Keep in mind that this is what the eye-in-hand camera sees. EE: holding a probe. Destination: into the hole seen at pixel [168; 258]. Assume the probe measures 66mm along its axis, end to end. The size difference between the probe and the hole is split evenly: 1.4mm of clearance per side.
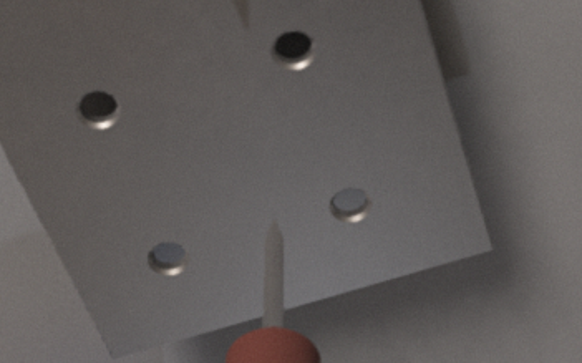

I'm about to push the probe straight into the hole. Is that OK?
Not yet. Swing the probe's back end 4° right, pivoting on its tip. Move the probe 14.7 mm left and 18.5 mm farther from the camera. Then guide it straight in.
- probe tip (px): (274, 220)
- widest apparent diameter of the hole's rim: 35 px
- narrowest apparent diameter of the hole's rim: 27 px
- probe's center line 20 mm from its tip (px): (273, 344)
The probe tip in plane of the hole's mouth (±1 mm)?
no
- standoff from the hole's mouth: 13.3 mm
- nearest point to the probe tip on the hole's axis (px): (164, 331)
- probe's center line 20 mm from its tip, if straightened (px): (284, 345)
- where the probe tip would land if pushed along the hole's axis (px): (269, 154)
